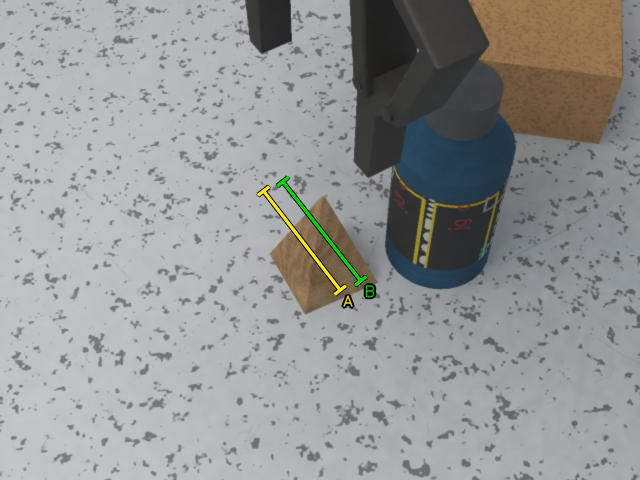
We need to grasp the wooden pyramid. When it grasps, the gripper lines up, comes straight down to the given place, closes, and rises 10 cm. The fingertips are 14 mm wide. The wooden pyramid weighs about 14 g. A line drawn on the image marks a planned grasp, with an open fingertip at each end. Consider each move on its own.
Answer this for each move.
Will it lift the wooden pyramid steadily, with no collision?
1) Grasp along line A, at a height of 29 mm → Yes
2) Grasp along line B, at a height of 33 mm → Yes
